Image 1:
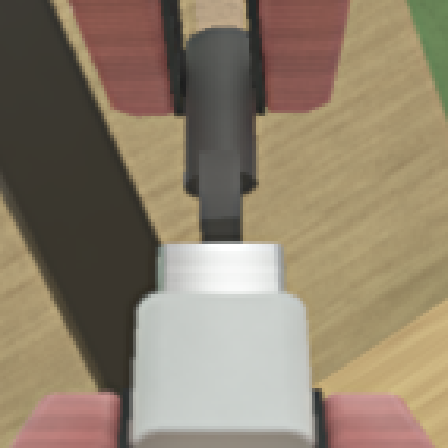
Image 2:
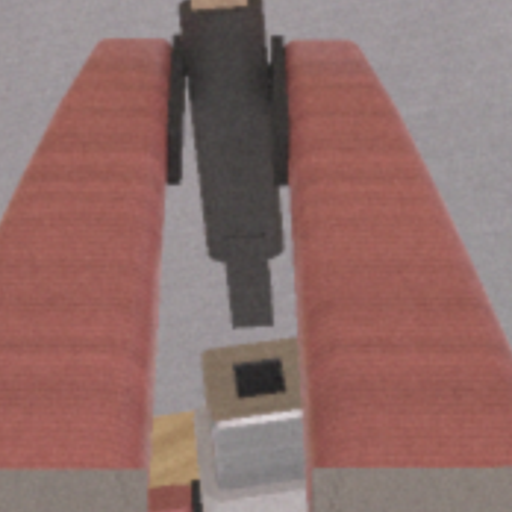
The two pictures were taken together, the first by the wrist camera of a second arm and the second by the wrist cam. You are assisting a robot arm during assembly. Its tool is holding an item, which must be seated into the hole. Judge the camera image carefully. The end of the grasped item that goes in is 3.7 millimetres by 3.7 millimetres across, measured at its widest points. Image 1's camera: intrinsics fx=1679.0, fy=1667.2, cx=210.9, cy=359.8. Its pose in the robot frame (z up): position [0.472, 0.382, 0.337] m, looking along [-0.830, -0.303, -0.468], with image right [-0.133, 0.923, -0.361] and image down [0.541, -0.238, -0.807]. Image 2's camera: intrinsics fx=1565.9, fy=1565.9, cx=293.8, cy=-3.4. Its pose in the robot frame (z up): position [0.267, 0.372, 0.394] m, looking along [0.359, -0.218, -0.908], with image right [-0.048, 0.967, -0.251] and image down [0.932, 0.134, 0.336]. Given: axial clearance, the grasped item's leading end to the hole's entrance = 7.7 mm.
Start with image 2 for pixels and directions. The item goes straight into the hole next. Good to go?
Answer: Not yet. Roll the item 5° anticlockwise, as seen from its back end. Then slide it straight in.
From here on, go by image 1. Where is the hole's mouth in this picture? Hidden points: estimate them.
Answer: (221, 289)
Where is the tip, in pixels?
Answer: (221, 234)
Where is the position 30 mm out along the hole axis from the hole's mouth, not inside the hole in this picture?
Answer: (219, 95)
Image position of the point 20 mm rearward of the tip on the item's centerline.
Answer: (220, 109)
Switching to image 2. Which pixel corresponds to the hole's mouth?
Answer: (259, 377)
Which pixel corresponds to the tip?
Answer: (252, 314)
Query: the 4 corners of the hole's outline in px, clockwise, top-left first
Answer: (234, 365), (278, 359), (284, 390), (239, 397)
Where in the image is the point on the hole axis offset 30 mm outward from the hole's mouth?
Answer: (231, 111)
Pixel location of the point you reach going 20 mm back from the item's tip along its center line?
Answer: (233, 133)
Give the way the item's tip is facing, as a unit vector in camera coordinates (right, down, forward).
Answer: [0.07, 0.86, 0.51]
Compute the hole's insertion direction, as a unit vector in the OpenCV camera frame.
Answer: [0.07, 0.86, 0.51]
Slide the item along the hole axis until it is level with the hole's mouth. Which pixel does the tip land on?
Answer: (259, 377)
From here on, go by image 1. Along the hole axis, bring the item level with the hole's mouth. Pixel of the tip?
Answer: (221, 290)
